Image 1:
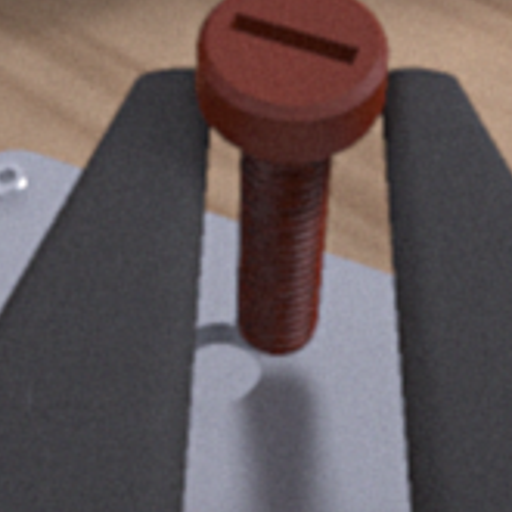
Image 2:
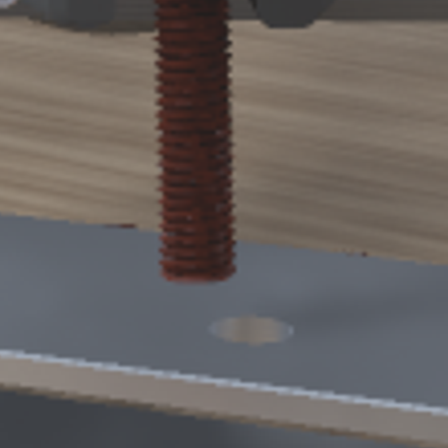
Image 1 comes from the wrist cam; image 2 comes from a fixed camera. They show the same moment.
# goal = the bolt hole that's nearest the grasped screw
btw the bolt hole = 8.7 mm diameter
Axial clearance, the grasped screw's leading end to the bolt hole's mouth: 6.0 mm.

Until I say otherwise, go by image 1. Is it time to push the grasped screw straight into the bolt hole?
No. Swing the grasped screw's top 2.3 deg left and 3.0 deg away from the camera, pivoting on its lower end. Move the grasped screw 5.8 mm left. Then push it straight in.
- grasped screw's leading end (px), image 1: (276, 320)
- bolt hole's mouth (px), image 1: (217, 362)
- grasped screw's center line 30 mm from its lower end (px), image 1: (289, 100)
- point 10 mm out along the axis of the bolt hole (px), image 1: (214, 294)
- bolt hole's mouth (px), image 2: (251, 329)
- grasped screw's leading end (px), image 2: (197, 274)
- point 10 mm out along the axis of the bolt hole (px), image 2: (254, 236)
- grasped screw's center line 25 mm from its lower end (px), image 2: (192, 31)
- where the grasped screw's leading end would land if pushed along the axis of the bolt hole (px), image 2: (196, 330)
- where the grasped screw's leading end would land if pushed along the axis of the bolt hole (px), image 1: (277, 360)
